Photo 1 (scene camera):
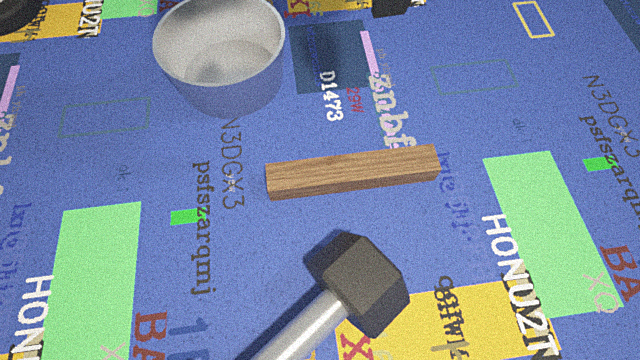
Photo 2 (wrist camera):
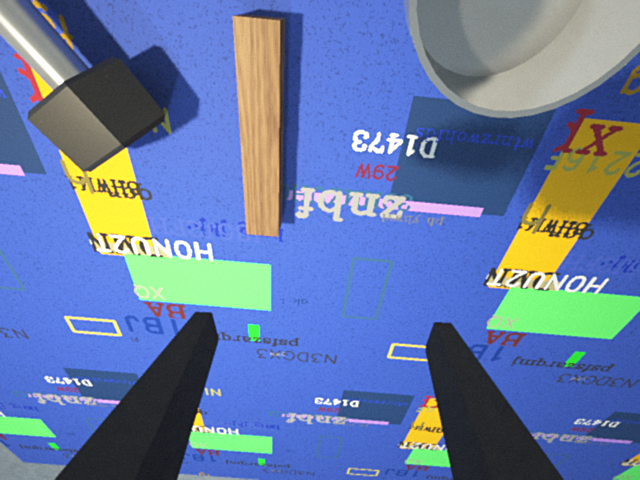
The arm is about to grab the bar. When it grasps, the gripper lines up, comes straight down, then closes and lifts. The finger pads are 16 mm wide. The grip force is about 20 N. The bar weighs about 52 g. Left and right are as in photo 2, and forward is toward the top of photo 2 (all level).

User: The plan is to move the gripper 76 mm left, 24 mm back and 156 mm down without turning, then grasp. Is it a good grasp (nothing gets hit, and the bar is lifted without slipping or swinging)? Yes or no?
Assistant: No
